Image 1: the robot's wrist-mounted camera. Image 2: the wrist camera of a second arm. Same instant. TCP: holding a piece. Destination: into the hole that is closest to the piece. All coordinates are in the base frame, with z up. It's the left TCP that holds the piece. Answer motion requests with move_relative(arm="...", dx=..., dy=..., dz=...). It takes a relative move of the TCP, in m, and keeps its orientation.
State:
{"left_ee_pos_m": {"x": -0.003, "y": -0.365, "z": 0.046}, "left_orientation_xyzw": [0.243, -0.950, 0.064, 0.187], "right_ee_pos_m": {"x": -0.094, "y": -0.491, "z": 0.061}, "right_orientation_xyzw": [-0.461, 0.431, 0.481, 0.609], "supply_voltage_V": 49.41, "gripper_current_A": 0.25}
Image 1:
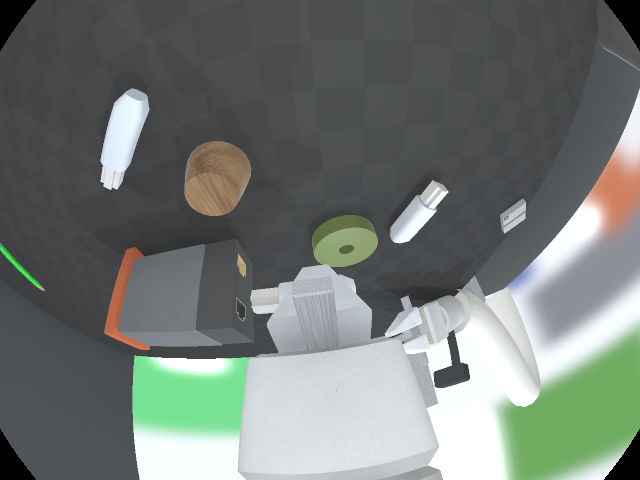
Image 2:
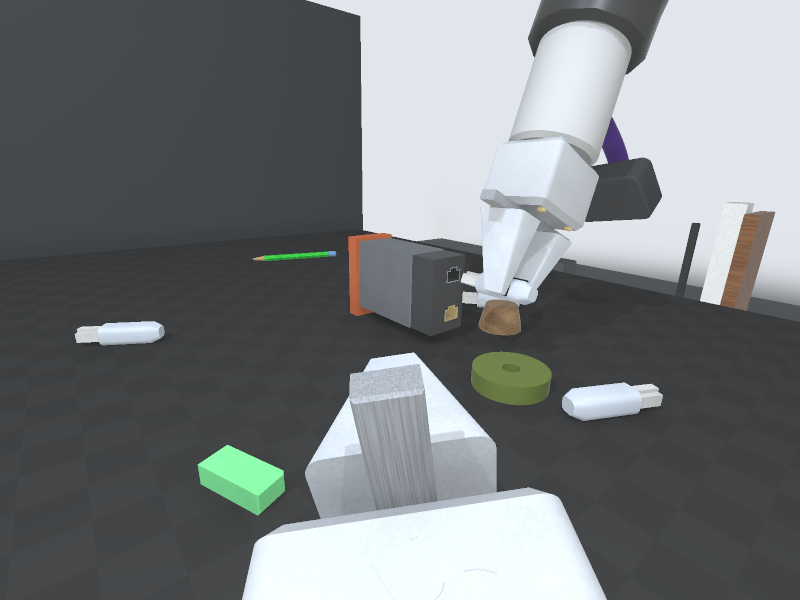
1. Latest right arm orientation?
[-0.461, 0.431, 0.481, 0.609]
